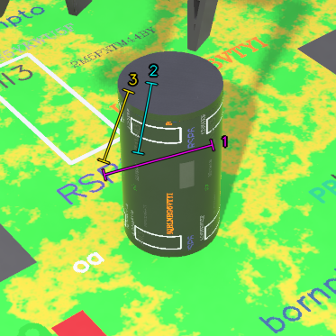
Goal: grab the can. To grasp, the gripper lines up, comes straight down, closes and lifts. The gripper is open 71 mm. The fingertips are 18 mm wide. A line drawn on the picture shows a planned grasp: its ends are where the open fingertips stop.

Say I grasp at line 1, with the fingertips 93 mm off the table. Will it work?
No
